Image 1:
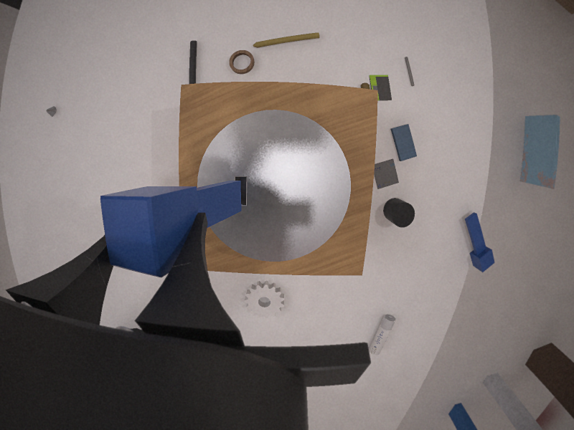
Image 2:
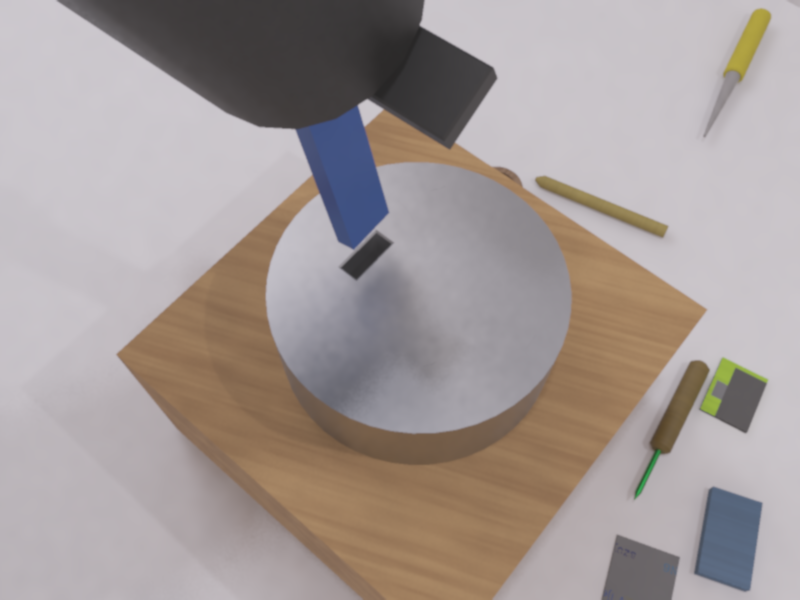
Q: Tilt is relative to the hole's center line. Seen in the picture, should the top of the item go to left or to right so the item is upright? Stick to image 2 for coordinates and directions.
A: right
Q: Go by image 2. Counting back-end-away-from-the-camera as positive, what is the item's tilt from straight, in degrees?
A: 11 degrees
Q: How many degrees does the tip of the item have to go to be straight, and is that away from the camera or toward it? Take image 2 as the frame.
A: 11°, away from the camera
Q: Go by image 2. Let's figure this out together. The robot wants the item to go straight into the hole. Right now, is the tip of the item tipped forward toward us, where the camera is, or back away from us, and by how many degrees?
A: Forward toward us, 11 degrees.
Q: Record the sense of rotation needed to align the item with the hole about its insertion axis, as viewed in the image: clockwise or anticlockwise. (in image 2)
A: clockwise
